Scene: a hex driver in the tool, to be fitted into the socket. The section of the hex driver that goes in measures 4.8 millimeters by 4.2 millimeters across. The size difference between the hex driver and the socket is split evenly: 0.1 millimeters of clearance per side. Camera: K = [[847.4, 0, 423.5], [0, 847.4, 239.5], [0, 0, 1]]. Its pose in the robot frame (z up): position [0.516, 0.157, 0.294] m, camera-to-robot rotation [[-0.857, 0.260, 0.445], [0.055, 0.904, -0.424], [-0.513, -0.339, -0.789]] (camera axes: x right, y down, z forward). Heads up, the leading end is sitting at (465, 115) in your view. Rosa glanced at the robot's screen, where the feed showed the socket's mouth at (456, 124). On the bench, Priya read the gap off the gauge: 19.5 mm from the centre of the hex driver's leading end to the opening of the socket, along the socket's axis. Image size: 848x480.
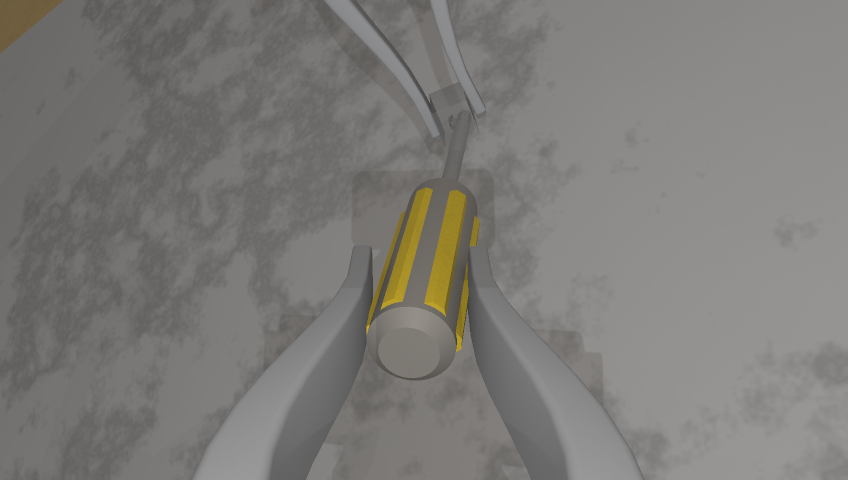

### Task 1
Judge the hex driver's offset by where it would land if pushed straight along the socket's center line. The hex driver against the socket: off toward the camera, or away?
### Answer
toward the camera
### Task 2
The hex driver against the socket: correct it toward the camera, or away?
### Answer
away
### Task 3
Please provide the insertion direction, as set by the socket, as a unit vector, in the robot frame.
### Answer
[0.32, -0.77, -0.55]
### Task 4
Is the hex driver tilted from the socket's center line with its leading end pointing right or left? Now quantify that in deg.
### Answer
Right, 10 deg
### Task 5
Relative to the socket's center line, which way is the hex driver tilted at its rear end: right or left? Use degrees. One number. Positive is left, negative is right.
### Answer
10
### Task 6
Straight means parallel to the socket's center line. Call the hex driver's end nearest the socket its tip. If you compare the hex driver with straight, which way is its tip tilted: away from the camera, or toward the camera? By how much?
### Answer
Toward the camera, 2 degrees
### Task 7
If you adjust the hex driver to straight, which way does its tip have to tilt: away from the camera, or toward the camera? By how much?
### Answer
Away from the camera, 2 degrees
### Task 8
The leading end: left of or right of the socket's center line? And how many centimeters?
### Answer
Right, 0.38 cm
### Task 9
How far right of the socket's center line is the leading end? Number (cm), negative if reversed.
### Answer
0.38
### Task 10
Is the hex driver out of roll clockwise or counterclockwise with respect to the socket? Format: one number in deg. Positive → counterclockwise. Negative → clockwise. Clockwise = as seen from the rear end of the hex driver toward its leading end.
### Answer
-2
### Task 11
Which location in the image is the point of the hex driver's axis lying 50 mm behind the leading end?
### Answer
(450, 177)
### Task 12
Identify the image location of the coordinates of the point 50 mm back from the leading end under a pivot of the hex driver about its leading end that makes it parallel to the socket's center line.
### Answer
(478, 167)
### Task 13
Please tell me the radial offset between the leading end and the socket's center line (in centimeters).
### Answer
0.95 cm
